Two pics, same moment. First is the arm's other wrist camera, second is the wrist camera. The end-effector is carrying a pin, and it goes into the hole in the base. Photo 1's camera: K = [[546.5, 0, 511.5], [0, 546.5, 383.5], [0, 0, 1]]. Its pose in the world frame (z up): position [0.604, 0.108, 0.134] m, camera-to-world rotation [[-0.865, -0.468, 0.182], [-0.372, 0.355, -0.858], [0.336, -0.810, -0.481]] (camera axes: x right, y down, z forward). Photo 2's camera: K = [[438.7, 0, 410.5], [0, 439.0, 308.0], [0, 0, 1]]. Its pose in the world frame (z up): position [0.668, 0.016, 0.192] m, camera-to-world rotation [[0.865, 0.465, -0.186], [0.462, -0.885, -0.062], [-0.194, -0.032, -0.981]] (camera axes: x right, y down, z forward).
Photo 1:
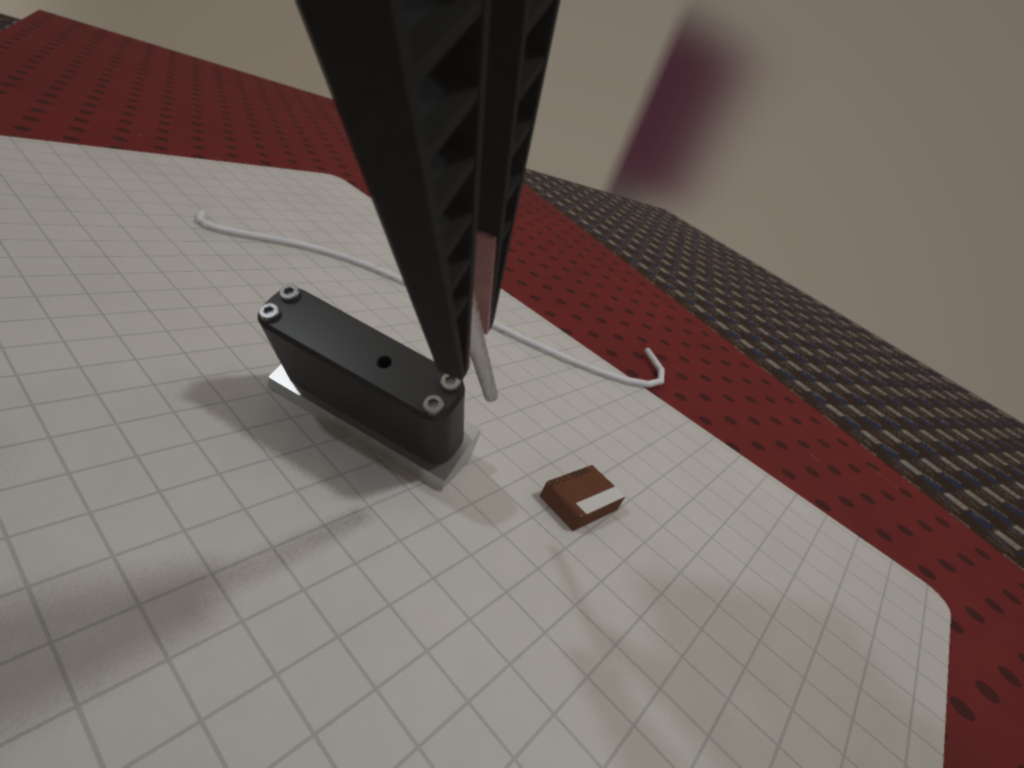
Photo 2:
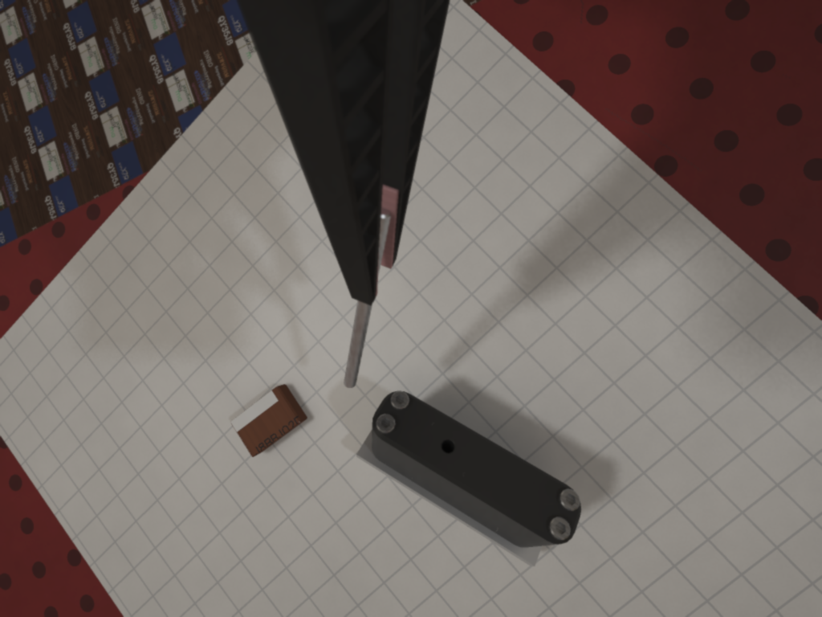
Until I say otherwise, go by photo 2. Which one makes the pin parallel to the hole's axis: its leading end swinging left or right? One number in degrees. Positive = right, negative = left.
5
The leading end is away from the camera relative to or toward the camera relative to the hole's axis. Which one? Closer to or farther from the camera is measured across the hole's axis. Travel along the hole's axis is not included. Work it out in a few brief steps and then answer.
Photo 2: leading end at [349, 383], hole at [448, 446]
Photo 1: leading end at [491, 395], hole at [384, 362]
Let g be the gap along the axis, d the offset away from photo 2's camera, and s the offset to the right in photo 2
s ≈ -36.1 mm
In photo 2 it looks -3.1 mm out along the axis: 0.27 g + 0.87 d + 0.42 s = -3.1
In photo 1 it looks -15.4 mm out along the axis: 0.54 g - 0.75 d + 0.39 s = -15.4
Solving: g = 11.7 mm, d = 10.2 mm
Answer: away
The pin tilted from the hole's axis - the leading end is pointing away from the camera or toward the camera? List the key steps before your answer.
Leading end at [349, 383]
50 mm back along its center line: [370, 271]
If it were straight, that would be at [341, 306]
The difference has a component of 44.3 px away from the camera
At about 3.62 px/mm, that's 44.3 / 3.62 = 12.2 mm
Its rear end leans asin(12.2 / 50) = 14° that way, so its leading end points toward the camera
Answer: toward
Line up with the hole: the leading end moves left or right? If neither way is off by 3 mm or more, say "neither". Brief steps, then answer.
Leading end at [349, 383], hole at [448, 446]
Gap along the axis ≈ 11.5 mm
Pushed straight in, it lands at [351, 395]
Its miss has a component of 105.5 px left
Scale that way ≈ 2.92 px/mm
Offset = 105.5 / 2.92 = 36.1 mm
Answer: right
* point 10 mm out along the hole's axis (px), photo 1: [380, 344]
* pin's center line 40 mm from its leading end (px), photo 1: [477, 346]
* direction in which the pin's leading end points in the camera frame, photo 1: [0.04, 0.29, 0.96]
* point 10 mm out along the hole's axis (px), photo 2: [453, 438]
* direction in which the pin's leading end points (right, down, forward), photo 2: [-0.20, 0.67, 0.71]
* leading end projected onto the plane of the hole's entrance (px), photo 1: [489, 413]
